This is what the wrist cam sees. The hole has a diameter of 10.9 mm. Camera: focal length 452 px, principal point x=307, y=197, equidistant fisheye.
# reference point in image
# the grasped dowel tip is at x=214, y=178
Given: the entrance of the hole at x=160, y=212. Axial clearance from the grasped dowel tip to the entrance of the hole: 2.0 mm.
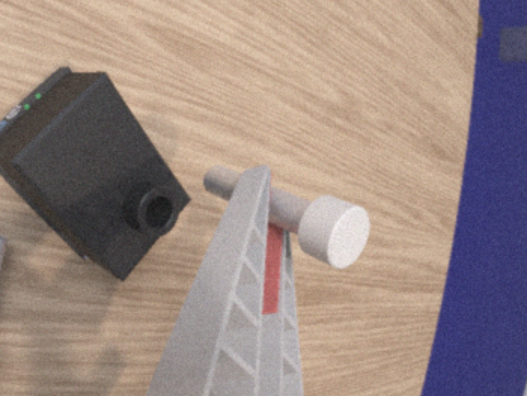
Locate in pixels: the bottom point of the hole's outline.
x=155, y=228

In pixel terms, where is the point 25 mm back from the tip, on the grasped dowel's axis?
x=260, y=199

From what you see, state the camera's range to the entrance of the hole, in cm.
15.3 cm

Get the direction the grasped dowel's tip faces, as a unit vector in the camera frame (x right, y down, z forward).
[-0.73, -0.29, 0.62]

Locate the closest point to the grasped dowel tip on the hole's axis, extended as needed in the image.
x=163, y=214

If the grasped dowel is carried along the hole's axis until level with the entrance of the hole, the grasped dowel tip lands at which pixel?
x=210, y=177

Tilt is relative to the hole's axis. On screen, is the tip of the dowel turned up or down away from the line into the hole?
up

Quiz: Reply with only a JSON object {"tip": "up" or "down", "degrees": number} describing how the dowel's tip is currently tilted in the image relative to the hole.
{"tip": "up", "degrees": 6}

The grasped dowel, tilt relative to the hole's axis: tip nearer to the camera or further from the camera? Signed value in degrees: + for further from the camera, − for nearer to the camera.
3

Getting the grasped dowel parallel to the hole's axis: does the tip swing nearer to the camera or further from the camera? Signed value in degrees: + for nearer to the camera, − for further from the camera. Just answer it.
3

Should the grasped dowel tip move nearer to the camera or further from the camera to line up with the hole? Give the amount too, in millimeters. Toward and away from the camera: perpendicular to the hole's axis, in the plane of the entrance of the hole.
17 mm nearer

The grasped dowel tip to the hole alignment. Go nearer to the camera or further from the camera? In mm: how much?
17 mm nearer
